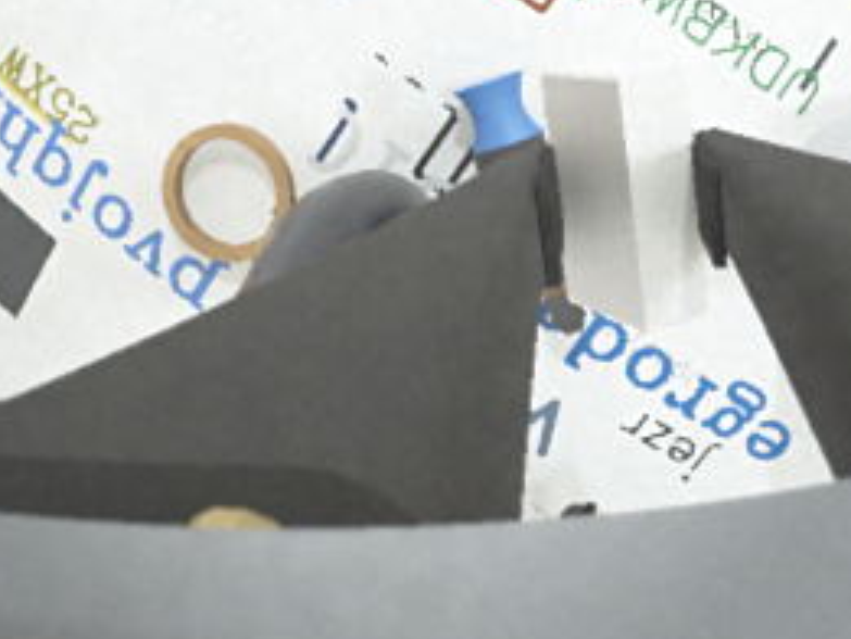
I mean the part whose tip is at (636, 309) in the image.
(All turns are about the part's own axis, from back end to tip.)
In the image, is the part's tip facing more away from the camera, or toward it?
Away
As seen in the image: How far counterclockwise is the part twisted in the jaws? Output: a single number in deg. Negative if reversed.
32
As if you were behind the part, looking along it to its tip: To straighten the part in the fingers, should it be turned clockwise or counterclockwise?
Clockwise
